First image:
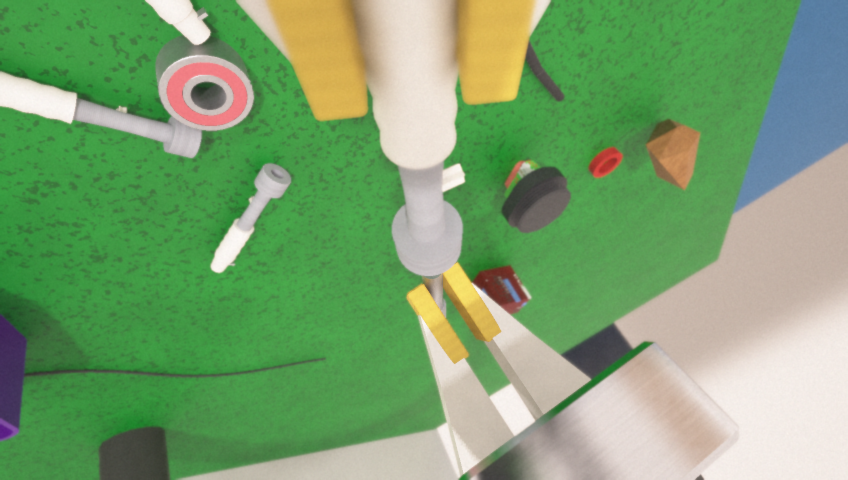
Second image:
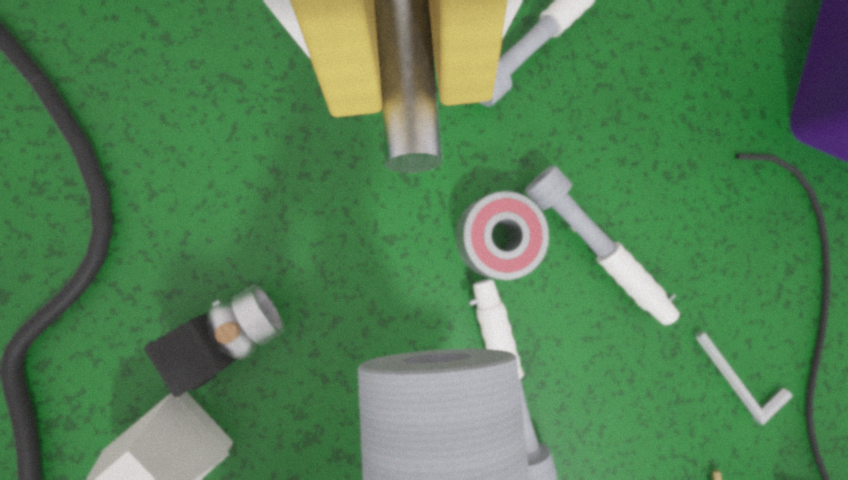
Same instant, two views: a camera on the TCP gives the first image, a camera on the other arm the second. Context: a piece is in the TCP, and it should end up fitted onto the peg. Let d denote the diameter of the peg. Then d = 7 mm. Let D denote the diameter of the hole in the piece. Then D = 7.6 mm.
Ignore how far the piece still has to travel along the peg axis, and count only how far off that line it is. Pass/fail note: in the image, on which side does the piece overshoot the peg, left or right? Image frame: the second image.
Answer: Right

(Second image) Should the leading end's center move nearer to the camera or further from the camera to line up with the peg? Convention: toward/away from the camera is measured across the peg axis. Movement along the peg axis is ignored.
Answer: Further

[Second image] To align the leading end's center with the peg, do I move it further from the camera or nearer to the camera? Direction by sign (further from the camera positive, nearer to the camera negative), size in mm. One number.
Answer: 2

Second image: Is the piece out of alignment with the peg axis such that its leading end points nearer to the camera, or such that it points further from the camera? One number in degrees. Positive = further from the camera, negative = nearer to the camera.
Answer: 0

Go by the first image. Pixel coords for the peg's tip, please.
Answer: (431, 268)

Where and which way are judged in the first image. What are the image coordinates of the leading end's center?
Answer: (428, 245)

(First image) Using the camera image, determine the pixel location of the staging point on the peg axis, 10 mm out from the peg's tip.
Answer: (430, 257)

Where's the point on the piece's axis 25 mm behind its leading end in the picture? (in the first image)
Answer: (424, 199)

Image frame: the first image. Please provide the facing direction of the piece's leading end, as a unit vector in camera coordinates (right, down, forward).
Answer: [0.05, 0.41, 0.91]

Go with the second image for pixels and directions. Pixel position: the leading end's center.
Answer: (436, 358)

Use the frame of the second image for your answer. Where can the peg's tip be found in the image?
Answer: (413, 163)

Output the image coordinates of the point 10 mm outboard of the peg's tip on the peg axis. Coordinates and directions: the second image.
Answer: (419, 244)

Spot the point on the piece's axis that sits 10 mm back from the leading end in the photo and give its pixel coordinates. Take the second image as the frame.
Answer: (444, 455)

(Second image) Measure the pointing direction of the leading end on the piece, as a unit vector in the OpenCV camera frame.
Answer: [-0.07, -0.98, 0.16]

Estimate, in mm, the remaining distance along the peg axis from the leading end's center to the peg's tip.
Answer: 23 mm

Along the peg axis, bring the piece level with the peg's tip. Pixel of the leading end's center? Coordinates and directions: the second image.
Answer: (421, 158)

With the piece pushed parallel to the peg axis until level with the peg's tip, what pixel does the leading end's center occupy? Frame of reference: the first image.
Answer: (431, 273)
